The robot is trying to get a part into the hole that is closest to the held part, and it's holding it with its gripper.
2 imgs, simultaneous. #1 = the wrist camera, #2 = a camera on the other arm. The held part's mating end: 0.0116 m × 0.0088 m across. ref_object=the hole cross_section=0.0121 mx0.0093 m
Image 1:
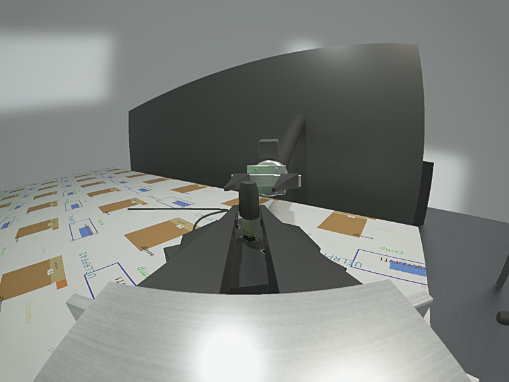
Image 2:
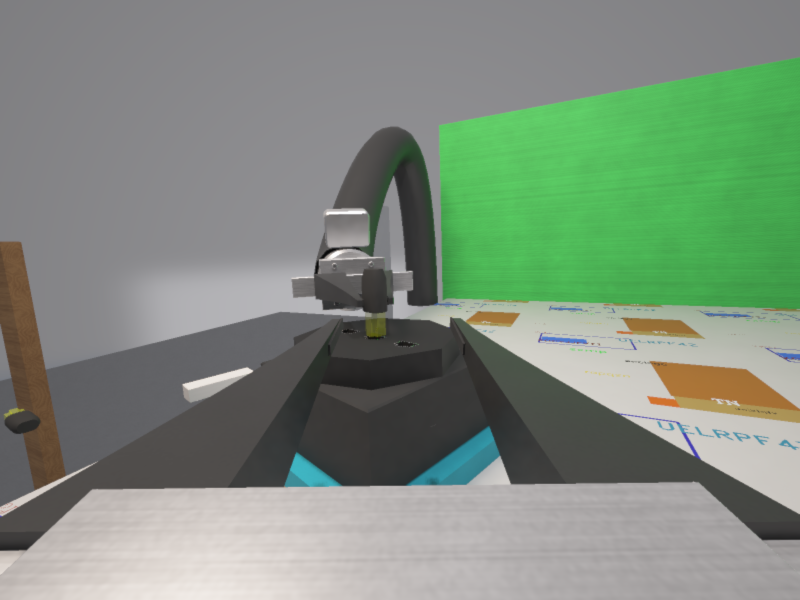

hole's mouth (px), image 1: (249, 238)
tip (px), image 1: (249, 234)
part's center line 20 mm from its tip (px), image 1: (248, 210)
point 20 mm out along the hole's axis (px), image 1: (249, 214)
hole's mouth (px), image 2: (375, 337)
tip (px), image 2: (375, 334)
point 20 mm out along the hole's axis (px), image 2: (373, 306)
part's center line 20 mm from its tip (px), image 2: (374, 303)
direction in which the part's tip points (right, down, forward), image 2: [0.02, 0.99, 0.14]
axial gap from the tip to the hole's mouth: 2.2 mm
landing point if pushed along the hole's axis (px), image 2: (376, 338)
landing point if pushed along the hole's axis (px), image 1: (249, 236)
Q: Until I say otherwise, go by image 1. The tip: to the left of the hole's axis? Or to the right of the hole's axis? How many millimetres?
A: 0.1 mm right
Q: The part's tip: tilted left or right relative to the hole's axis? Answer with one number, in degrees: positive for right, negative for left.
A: +1
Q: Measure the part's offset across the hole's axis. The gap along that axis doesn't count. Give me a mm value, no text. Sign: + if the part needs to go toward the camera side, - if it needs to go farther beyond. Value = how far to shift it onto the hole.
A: 3.1
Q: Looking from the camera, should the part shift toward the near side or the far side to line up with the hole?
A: Near side
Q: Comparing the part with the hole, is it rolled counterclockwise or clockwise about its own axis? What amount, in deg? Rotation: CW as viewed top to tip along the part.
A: Hard to tell from this view: somewhere between 6° clockwise and 26° counterclockwise. A closer look or another angle would help.
